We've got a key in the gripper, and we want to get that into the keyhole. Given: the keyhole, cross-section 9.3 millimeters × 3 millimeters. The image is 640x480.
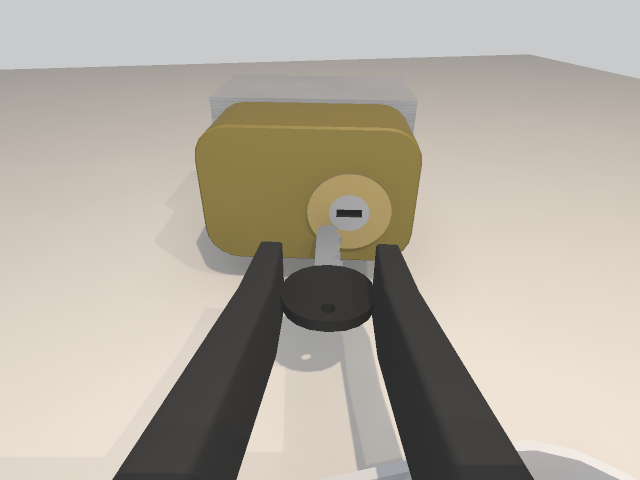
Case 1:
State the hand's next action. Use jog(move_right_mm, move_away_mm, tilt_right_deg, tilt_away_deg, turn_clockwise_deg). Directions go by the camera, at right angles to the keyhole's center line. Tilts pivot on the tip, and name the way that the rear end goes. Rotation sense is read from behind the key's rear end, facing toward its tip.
jog(7.3, -5.9, -1, 3, 0)
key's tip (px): (329, 227)
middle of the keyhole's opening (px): (349, 213)
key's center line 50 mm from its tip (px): (327, 314)
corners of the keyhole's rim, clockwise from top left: (336, 209), (362, 210), (361, 217), (336, 216)
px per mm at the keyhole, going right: 2.8
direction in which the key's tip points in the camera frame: [0.03, -0.49, 0.87]
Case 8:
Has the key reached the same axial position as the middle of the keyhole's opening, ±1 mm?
yes
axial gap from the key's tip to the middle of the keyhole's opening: 0.2 mm
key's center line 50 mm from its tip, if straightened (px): (324, 321)
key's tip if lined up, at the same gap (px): (349, 213)
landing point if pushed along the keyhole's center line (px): (329, 227)
